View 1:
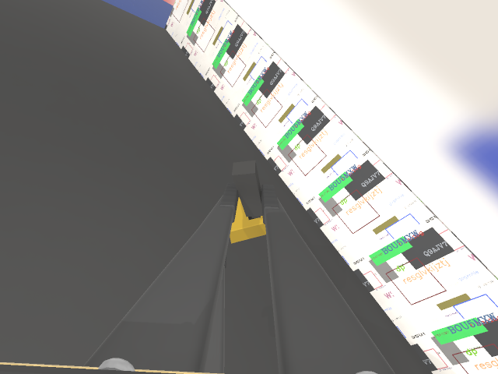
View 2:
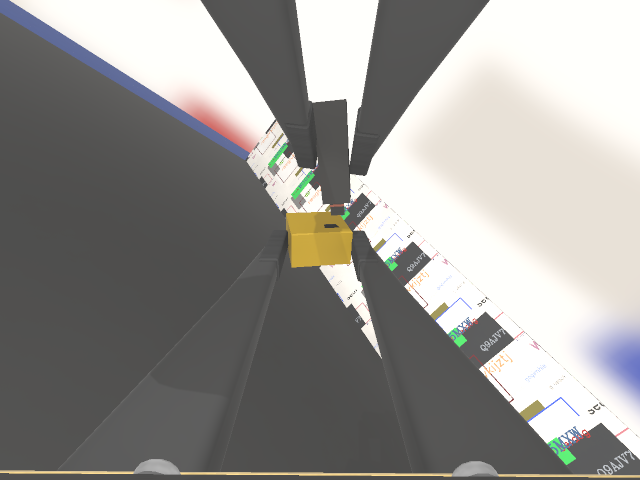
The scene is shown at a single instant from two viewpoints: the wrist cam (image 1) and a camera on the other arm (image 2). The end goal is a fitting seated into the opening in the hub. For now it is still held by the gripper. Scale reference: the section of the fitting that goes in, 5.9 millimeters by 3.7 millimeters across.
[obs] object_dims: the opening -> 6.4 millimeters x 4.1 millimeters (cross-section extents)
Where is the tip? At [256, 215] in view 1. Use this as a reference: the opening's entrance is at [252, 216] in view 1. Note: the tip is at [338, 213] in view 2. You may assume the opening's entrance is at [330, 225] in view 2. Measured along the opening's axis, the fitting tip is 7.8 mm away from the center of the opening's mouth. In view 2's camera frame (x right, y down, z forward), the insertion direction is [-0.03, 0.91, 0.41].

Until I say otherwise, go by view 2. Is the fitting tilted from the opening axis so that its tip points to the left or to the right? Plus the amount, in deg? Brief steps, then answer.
Tip at [338, 213]
30 mm back along its center line: [332, 141]
If it were straight, that would be at [342, 141]
The difference has a component of 9.4 px to the left
At about 2.55 px/mm, that's 9.4 / 2.55 = 3.7 mm
Its rear end leans asin(3.7 / 30) = 7° that way, so its tip points to the right
Answer: right, 7°
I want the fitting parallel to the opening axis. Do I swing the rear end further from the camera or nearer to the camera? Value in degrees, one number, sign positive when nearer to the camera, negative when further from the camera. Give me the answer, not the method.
1
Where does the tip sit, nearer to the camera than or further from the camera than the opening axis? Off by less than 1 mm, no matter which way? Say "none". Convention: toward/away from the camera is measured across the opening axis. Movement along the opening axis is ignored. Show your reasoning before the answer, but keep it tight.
View 2: tip at [338, 213], opening at [330, 225]
View 1: tip at [256, 215], opening at [252, 216]
Let g be the gap along the axis, d the offset away from view 2's camera, and s the offset to the right in view 2
s ≈ 2.9 mm
In view 2 it looks 5.3 mm out along the axis: 0.93 g + 0.37 d = 5.3
In view 1 it looks 0.1 mm out along the axis: 0.57 g + 0.82 d - 0.03 s = 0.1
Solving: g = 7.8 mm, d = -5.2 mm
Answer: nearer
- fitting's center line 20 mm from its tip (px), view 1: [251, 196]
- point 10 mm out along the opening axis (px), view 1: [251, 207]
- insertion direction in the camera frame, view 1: [0.05, 0.67, 0.74]
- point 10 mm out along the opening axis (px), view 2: [331, 204]
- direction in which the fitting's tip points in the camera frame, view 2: [0.09, 0.92, 0.38]
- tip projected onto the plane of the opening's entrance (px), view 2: [337, 230]
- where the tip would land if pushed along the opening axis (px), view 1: [256, 222]
